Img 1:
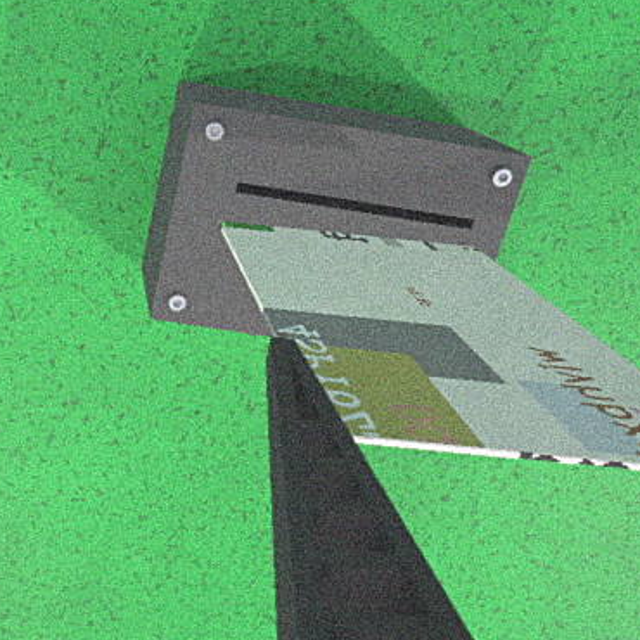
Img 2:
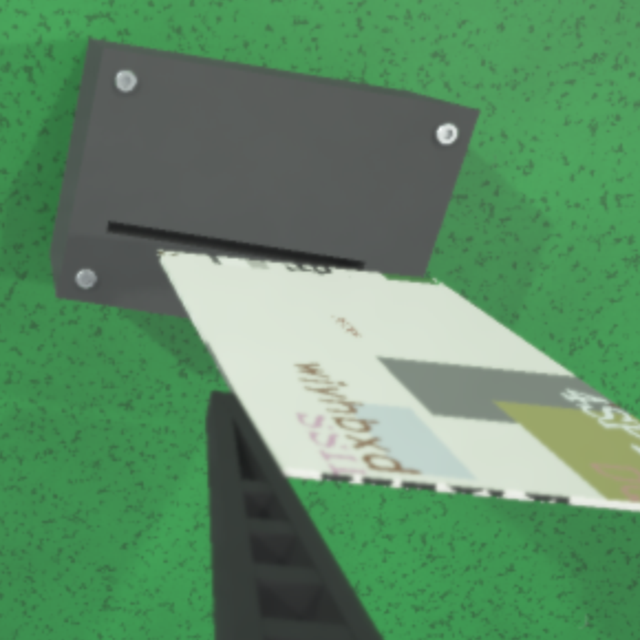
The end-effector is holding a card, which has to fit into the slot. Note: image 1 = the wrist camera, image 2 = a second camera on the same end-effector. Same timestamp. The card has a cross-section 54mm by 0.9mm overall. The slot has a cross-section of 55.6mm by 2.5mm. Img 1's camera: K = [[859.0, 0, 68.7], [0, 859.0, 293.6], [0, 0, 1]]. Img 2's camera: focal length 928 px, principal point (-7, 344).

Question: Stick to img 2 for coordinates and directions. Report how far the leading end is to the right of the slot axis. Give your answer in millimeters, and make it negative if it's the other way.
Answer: 7.1
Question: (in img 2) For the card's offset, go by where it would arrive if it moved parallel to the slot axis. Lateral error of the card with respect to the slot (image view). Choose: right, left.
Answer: Right
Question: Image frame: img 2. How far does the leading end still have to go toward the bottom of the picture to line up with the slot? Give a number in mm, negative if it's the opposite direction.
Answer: 1.2
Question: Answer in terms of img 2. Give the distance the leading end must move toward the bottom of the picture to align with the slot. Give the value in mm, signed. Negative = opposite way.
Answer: 1.2
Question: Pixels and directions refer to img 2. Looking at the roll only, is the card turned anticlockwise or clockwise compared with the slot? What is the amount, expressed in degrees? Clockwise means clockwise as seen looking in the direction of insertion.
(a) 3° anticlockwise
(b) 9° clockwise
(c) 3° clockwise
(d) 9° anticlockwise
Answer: a
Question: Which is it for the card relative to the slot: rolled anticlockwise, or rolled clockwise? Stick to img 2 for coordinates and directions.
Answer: anticlockwise
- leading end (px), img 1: (346, 235)
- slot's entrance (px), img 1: (355, 206)
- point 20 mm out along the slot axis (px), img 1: (383, 232)
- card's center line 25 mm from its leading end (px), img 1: (385, 277)
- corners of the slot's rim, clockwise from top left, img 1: (237, 181), (474, 219), (471, 229), (235, 192)
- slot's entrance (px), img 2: (236, 247)
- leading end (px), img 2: (296, 266)
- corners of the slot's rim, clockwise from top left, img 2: (108, 221), (365, 261), (362, 272), (106, 232)
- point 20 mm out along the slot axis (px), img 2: (260, 274)
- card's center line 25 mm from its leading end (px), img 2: (339, 309)
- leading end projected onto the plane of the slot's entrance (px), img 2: (270, 241)
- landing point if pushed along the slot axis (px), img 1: (323, 211)
